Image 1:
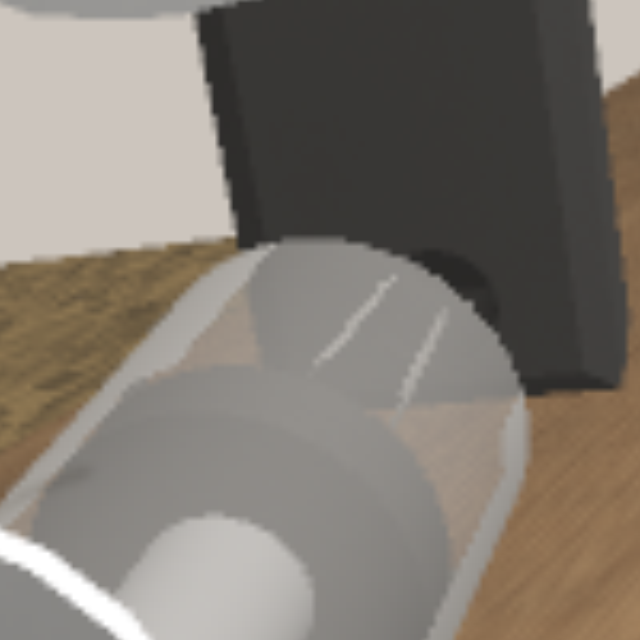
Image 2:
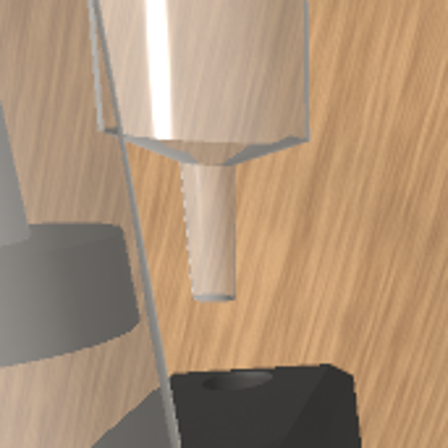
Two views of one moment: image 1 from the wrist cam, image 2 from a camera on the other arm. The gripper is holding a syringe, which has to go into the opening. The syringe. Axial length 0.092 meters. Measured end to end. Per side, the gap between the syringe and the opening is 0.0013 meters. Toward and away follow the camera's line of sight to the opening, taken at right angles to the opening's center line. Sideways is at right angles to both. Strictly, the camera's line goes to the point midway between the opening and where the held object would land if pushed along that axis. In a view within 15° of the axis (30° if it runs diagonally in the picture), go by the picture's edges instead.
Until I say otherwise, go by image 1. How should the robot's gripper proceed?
Swing the syringe's rear end 6° to the right and 3° nearer to the camera, pivoting on its tip. Shift the syringe 2 mm to the right and 4 mm further from the camera. Then guide it straight in.
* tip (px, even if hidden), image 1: [409, 309]
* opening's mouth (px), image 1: [435, 309]
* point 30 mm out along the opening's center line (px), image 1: [383, 489]
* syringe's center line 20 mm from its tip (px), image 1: [329, 434]
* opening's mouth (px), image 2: [237, 380]
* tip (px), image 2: [214, 298]
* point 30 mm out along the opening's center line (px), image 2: [196, 125]
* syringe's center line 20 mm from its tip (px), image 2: [206, 116]
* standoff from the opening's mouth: 11 mm
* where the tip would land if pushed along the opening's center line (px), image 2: [229, 389]
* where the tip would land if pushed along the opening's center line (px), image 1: [427, 253]
